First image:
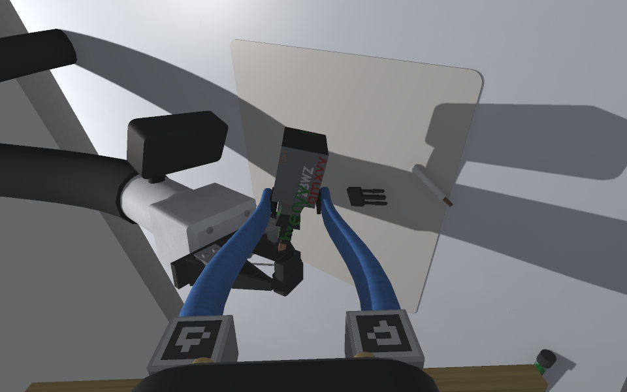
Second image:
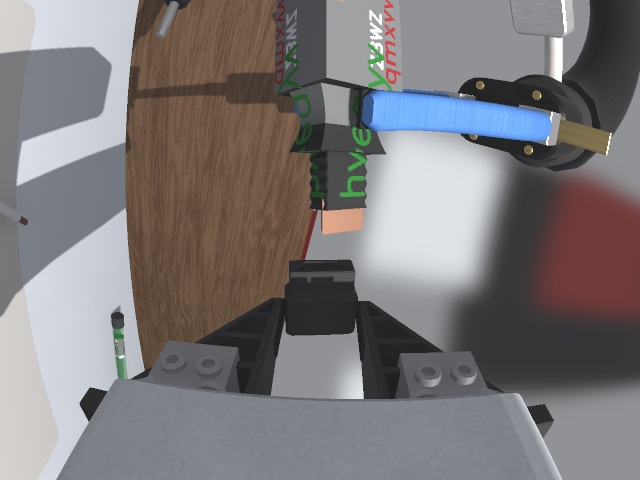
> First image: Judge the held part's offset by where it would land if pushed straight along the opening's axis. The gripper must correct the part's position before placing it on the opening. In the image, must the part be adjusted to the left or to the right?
To the right

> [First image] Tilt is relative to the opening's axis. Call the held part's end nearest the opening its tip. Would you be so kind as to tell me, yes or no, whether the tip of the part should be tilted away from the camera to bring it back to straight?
No

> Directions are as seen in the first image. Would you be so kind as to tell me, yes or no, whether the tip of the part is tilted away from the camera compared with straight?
Yes

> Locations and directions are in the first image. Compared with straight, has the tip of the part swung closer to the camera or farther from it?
farther

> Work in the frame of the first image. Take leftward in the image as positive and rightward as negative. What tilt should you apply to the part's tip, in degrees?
-12°

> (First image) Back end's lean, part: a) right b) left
a

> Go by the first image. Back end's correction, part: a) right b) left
b

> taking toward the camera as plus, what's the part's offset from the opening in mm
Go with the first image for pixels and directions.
+3 mm

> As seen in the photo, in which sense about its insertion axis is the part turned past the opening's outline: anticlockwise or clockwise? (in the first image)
anticlockwise
